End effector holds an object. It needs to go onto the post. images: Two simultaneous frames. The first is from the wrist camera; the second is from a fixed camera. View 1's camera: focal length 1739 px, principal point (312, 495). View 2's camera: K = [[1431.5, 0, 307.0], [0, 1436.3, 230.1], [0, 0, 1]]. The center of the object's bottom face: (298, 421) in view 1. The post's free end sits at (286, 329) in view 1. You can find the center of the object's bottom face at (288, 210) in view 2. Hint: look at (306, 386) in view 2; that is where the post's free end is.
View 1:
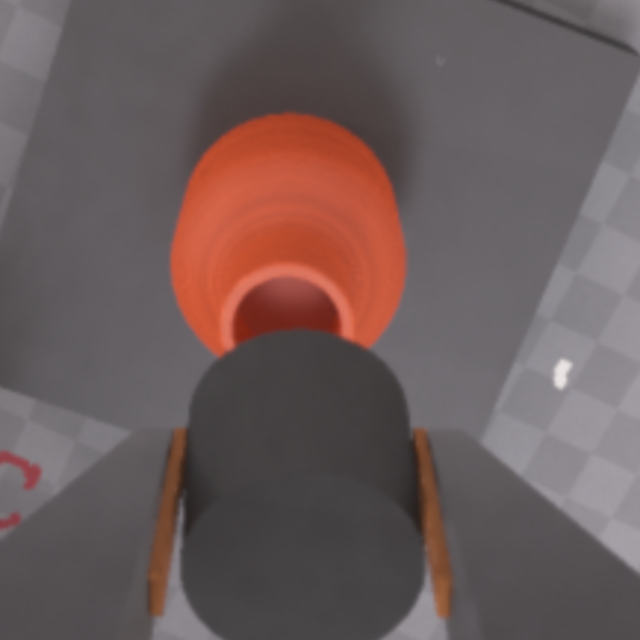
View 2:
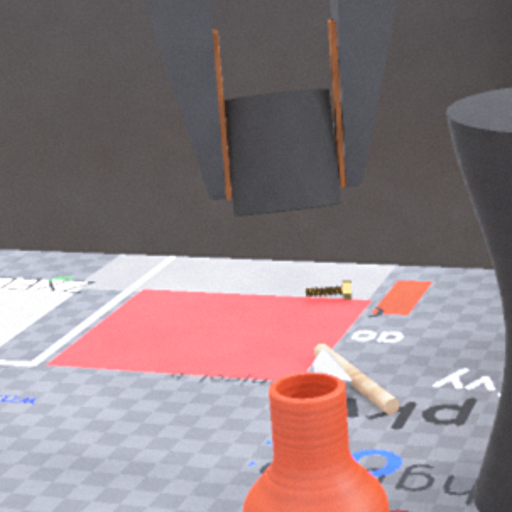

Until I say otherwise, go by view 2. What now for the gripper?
Tilt the object's tail end 2° to the right and 14° toward the viewer, pivoting on its leading end. Shift the object 1.3 mm to the right and 3.4 mm away from the viewer. Then guide it straight on.
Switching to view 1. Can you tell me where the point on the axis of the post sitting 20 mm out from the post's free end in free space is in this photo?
(285, 378)
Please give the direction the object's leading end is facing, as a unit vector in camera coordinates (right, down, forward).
[-0.02, -0.61, 0.79]
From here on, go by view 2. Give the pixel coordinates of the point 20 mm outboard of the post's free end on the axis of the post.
(300, 305)
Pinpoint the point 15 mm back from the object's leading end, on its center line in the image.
(280, 142)
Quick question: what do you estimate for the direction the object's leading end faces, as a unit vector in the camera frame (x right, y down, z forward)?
[0.11, 0.99, 0.04]
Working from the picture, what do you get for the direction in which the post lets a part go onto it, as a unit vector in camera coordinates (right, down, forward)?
[0.07, 0.96, 0.29]
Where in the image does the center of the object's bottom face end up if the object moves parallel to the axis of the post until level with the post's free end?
(301, 392)
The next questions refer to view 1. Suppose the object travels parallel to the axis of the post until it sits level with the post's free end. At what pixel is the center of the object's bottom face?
(299, 306)
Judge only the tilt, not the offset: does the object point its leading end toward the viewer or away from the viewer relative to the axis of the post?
Toward
